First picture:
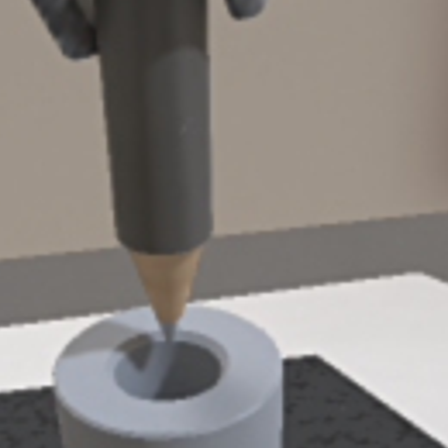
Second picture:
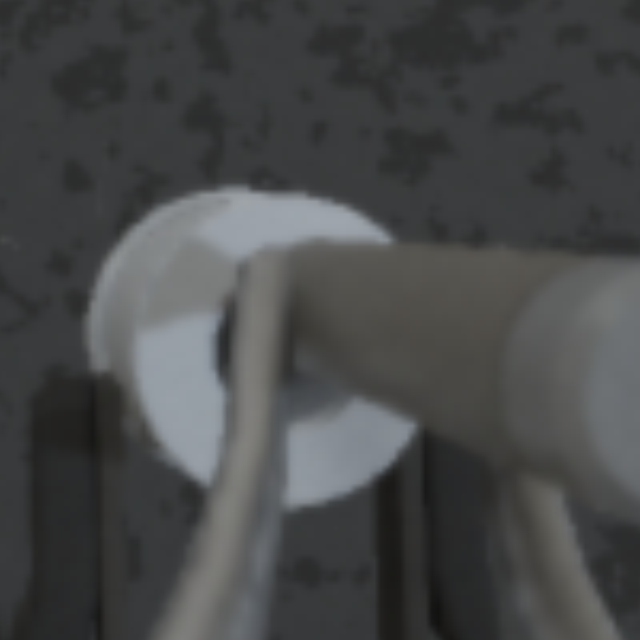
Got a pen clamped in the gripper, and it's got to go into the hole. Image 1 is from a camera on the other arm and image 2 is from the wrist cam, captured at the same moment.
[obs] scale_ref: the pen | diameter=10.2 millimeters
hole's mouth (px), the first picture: (167, 364)
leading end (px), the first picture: (170, 340)
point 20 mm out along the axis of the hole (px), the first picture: (154, 190)
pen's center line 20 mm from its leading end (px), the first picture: (160, 170)
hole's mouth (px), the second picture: (286, 350)
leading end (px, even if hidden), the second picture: (289, 297)
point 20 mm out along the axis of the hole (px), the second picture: (326, 363)
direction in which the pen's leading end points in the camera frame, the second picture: [-0.21, 0.13, 0.97]
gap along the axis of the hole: 0.2 mm
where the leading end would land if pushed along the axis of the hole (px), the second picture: (289, 297)
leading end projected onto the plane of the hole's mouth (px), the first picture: (170, 342)
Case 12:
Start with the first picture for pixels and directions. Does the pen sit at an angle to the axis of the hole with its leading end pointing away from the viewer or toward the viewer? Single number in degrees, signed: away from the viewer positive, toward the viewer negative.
1
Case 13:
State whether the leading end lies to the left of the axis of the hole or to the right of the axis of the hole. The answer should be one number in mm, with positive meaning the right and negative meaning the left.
0.5
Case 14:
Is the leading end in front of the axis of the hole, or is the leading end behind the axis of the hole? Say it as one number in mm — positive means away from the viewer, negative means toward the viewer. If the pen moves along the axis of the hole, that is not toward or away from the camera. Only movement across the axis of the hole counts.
4.3
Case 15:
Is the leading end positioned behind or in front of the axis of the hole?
behind
